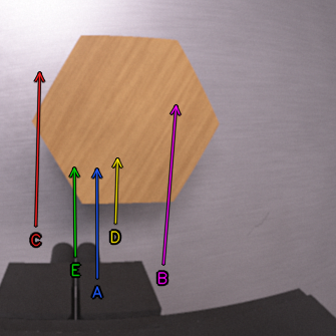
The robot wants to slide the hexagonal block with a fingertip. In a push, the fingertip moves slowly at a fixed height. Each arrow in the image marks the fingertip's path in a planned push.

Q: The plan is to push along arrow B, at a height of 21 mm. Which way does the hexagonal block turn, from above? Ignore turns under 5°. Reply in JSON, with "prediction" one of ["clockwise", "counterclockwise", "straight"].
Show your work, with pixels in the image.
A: The push goes from (163, 264) to (176, 106).
In the image, it goes mostly up.
The center of mass is at (123, 118). Projected to the push's height, it's at (127, 119).
The push's line passes right of the center of mass.
Pushing up, right of the center of mass, turns it counterclockwise.
Answer: {"prediction": "counterclockwise"}
